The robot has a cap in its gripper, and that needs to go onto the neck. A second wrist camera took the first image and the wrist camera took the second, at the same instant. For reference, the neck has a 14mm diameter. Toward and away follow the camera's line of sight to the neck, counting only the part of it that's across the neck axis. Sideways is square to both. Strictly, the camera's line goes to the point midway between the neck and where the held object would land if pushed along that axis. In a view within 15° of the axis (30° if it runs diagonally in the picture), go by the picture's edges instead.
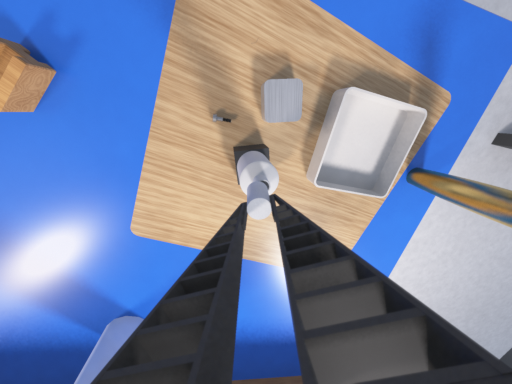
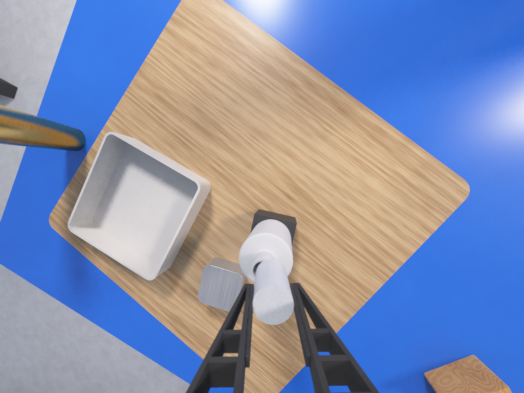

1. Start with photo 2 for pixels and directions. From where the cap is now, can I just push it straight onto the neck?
No. Tilt the cap's rear end 6° left and 3° away from the camera, pivoting on its leading end. Move the cap 5.3 mm left and 1.3 mm away from the camera. Then guide it straight on.
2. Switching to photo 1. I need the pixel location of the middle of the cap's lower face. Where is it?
(257, 190)
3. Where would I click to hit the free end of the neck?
(262, 187)
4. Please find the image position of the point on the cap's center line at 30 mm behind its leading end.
(259, 209)
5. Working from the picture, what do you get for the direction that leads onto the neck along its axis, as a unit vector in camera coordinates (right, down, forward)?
[-0.14, -0.38, 0.91]
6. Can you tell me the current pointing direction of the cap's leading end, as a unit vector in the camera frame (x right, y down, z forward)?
[-0.04, -0.44, 0.90]
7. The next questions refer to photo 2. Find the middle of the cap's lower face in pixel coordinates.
(271, 273)
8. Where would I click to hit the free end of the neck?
(262, 271)
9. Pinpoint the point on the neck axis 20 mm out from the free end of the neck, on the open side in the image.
(257, 289)
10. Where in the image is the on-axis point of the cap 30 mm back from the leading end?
(273, 304)
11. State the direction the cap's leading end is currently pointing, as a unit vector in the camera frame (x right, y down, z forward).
[0.02, -0.05, 1.00]
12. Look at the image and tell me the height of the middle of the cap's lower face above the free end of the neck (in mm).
3.2 mm
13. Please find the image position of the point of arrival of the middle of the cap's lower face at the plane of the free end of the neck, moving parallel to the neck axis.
(271, 271)
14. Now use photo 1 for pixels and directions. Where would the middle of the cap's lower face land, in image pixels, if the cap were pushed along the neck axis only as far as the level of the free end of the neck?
(256, 189)
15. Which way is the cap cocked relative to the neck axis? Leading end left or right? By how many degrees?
right, 6°
